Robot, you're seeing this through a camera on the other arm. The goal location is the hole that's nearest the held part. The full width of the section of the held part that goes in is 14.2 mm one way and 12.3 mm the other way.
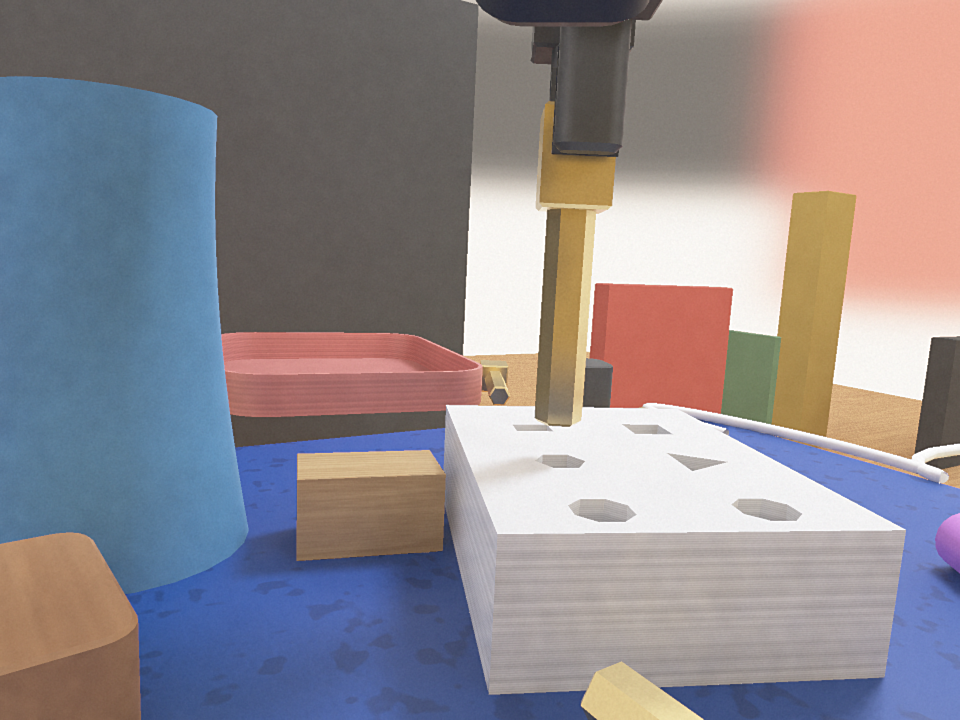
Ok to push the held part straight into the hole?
Not yet. Roll the held part 9.3 degrees counterclockwise, as seen from its top. Shift the held part 1.6 mm right and 2.5 mm towards the camera. Then push it straight in.
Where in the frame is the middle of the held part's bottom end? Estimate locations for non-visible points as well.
(557,422)
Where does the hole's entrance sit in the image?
(560,460)
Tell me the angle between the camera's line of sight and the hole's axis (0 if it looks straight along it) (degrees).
73.6 degrees
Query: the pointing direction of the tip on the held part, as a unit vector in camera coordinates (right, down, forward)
[-0.05, 0.99, 0.15]
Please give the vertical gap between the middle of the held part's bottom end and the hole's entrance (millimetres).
11.2 mm
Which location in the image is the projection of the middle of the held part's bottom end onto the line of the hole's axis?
(562,424)
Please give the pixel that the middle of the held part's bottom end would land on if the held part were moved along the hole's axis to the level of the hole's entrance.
(555,458)
